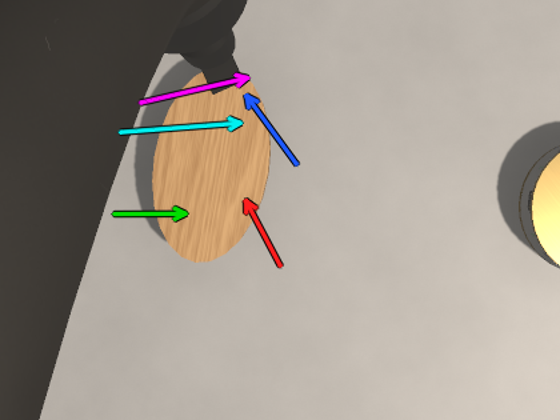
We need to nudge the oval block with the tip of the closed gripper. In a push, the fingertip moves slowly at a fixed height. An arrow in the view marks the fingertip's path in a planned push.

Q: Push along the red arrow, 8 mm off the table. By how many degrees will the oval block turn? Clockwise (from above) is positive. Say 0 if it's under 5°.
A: 0
